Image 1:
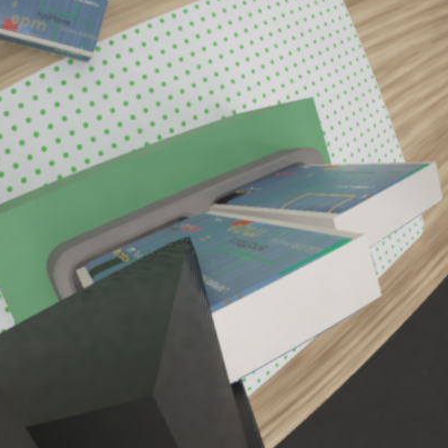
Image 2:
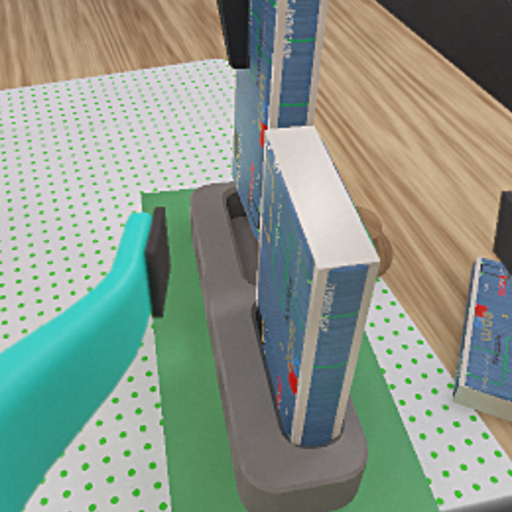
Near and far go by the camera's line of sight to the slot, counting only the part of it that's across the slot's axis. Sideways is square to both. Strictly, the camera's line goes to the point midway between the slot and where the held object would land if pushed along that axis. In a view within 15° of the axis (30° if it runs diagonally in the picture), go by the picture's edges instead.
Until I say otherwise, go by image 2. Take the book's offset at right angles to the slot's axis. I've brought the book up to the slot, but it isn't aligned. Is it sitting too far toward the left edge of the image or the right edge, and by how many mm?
The right edge, 2.7 mm

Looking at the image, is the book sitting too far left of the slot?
No

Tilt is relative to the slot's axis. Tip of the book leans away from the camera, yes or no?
No
